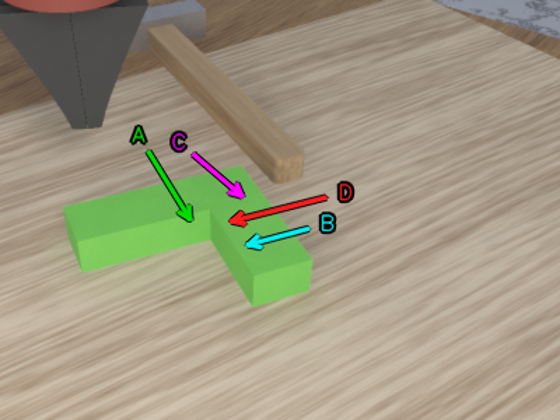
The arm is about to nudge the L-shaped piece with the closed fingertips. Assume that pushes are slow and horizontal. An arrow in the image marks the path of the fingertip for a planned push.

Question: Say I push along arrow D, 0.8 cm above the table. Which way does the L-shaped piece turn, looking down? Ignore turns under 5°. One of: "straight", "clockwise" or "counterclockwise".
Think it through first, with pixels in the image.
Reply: The push goes from [325, 197] to [232, 221].
In the image, it goes mostly left.
The center of mass is at [197, 227].
The push's line passes through the center of mass.
Pushing left, through the center of mass, slides it with almost no turn.
Answer: straight
